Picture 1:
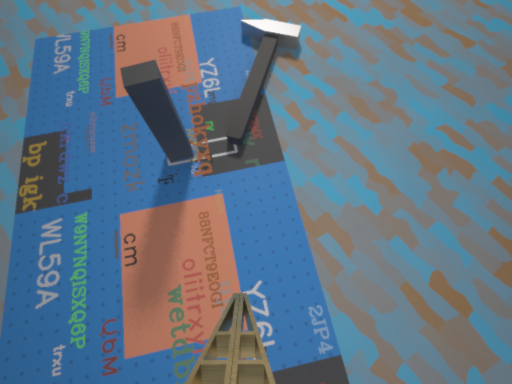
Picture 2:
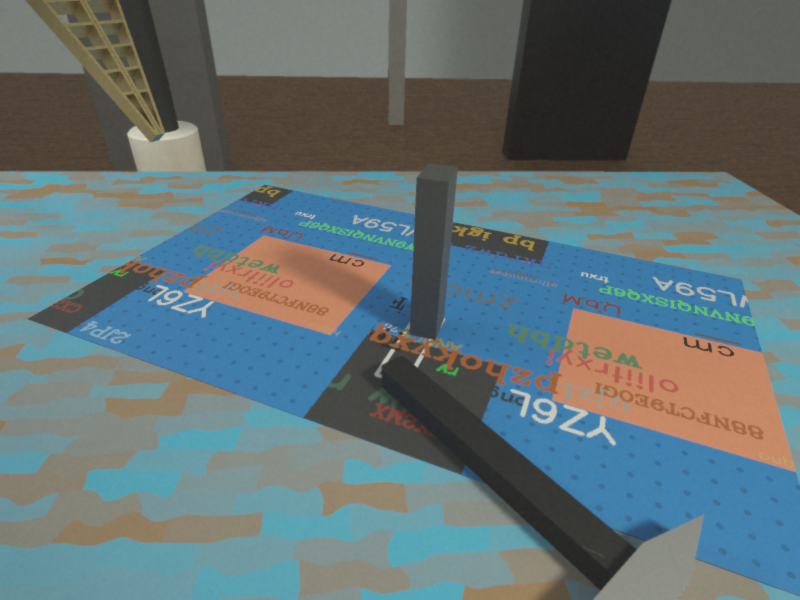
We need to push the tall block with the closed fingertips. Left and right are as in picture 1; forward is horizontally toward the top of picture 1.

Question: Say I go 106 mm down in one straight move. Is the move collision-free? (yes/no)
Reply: yes
